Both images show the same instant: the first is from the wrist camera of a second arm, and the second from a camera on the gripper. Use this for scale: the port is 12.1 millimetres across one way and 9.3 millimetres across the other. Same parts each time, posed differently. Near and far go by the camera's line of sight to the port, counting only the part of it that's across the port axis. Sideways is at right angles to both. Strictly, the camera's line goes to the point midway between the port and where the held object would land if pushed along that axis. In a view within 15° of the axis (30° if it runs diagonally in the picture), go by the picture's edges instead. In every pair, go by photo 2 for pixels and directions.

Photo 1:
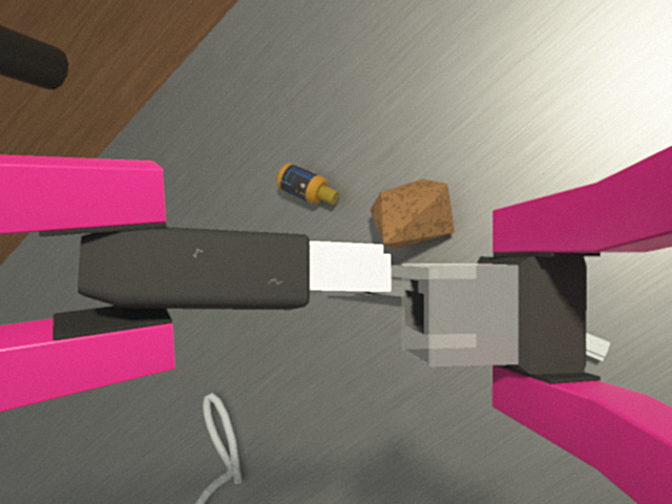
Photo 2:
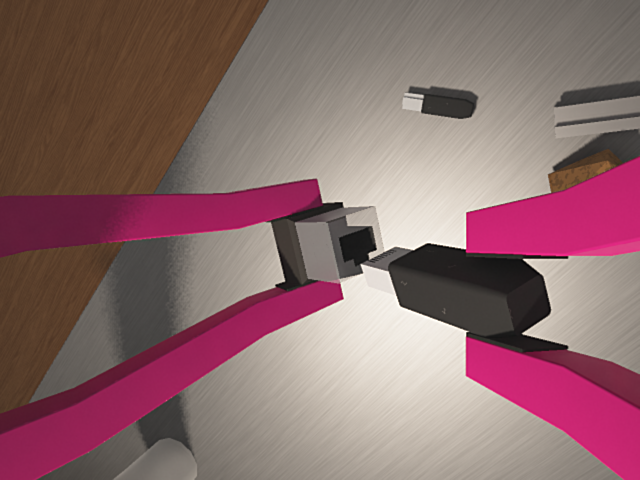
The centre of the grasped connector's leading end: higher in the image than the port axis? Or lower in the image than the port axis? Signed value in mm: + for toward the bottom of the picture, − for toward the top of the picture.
5.6
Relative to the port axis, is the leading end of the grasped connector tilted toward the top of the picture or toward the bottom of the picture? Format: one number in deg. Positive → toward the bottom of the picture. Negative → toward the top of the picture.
-5
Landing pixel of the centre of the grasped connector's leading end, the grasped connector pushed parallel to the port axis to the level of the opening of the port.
[366, 264]

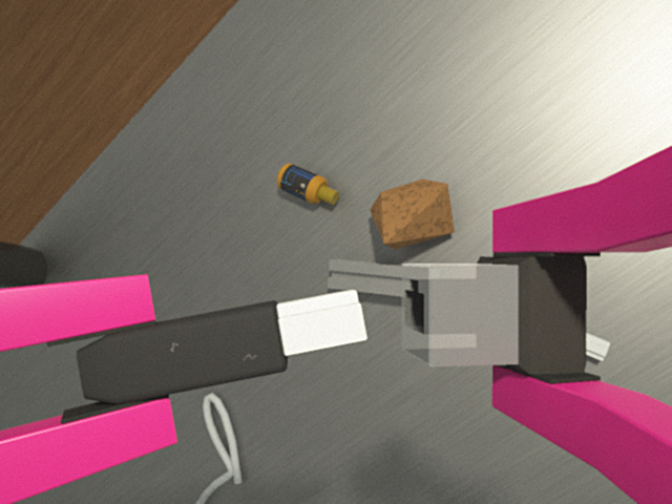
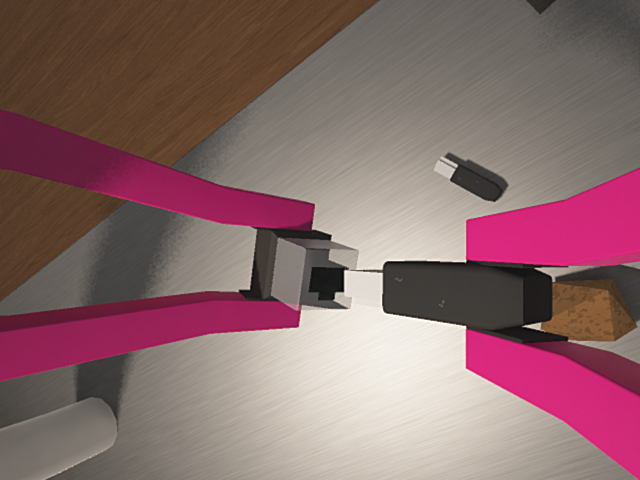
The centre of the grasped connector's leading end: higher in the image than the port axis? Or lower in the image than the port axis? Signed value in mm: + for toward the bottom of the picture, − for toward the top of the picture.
-2.9
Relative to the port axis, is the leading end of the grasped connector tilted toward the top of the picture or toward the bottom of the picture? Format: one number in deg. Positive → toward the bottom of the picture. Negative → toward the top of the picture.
11
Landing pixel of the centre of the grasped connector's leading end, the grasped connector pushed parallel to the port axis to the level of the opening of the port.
[341, 274]

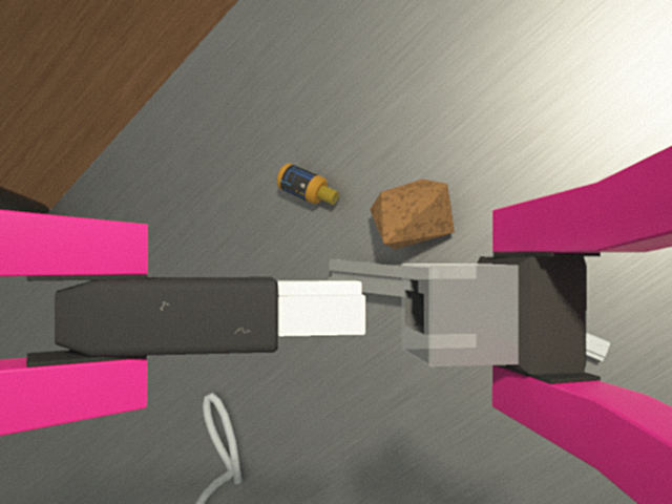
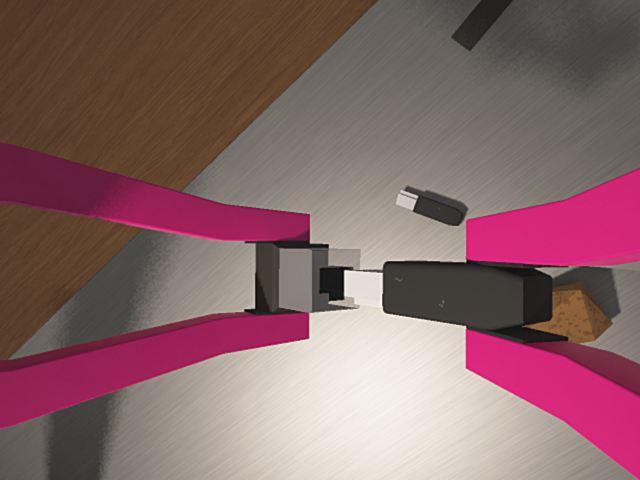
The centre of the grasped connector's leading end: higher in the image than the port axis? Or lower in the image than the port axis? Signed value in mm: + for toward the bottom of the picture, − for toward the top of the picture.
0.0
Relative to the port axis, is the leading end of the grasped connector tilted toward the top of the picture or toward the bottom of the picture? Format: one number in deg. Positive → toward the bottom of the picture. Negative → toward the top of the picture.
0
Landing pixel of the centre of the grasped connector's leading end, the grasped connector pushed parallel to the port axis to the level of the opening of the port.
[336, 280]
